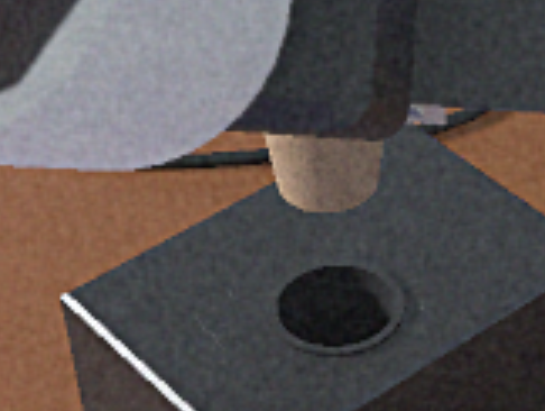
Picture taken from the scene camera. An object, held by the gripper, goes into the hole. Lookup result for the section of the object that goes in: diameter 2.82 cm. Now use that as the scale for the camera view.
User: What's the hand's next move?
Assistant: It's lined up and straight, so slide it straight in.
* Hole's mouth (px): (336, 305)
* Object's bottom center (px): (327, 180)
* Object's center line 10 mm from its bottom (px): (325, 145)
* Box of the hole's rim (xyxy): [276, 265, 395, 346]
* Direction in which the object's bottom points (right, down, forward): [0.03, 0.72, 0.69]
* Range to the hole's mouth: 44.6 cm
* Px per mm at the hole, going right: 4.2
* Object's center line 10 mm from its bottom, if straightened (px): (325, 145)
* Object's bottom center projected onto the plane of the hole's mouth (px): (335, 305)
